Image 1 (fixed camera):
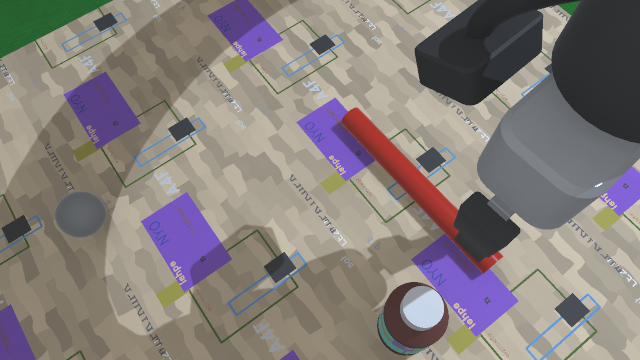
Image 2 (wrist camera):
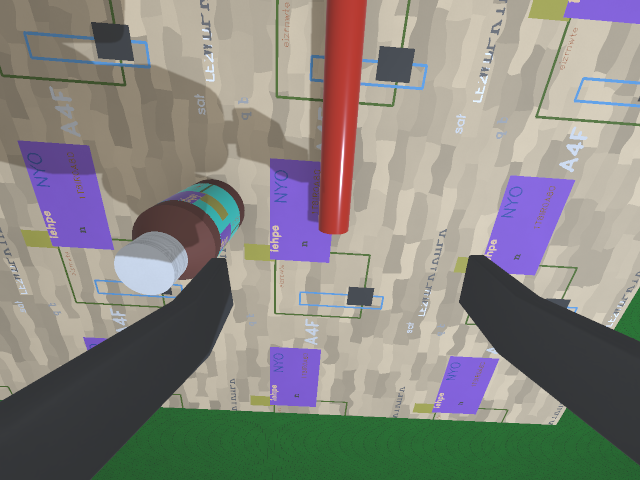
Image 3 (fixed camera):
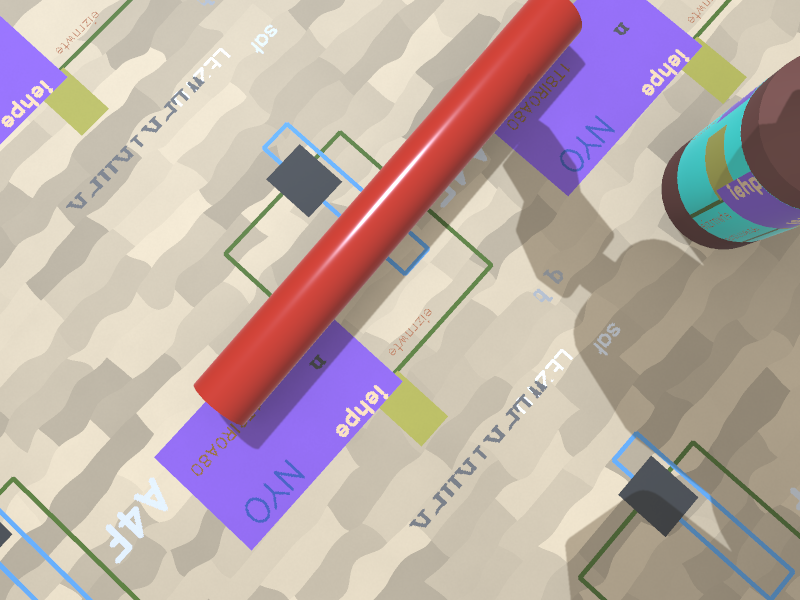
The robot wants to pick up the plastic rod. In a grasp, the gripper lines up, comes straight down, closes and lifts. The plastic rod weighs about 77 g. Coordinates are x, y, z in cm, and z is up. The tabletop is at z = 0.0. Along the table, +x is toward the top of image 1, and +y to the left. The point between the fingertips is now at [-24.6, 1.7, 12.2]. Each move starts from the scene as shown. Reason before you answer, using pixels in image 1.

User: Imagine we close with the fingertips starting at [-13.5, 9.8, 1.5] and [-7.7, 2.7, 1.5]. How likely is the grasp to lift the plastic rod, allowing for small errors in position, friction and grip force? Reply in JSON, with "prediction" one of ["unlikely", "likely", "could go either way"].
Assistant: Open fingertips: [378, 139] and [444, 88]
Their height above the table: 1.5 cm
Way in: a finger hits the plastic rod at [384, 144].
Answer: {"prediction": "unlikely"}

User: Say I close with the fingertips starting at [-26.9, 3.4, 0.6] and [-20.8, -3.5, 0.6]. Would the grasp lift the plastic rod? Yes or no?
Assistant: Open fingertips: [457, 275] and [524, 210]
Their height above the table: 0.6 cm
Way in: clear.
The fingers overlap it by 1.8 cm from their tips.
Width at the pads: 2.3 cm
Once gripped, the pads press on it head-on.
Weight: about 77 g
Center of mass: [416, 185], 8.4 cm horizontally from the middle of where it's gripped
The pads can hold that.
Answer: Yes

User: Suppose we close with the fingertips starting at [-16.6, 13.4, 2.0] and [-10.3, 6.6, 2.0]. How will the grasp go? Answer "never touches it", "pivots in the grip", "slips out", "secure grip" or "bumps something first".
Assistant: Open fingertips: [343, 165] and [409, 108]
Their height above the table: 2.0 cm
Way in: clear.
The fingers overlap it by 0.4 cm from their tips.
They meet a corner or a slope.
That's too steep for friction to hold.
Answer: slips out

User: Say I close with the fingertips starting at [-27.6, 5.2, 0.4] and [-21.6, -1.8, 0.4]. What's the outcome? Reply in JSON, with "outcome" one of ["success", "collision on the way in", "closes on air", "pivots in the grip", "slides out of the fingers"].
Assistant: Open fingertips: [438, 283] and [506, 219]
Their height above the table: 0.4 cm
Way in: a finger hits the bottle at [436, 290].
Answer: {"outcome": "collision on the way in"}
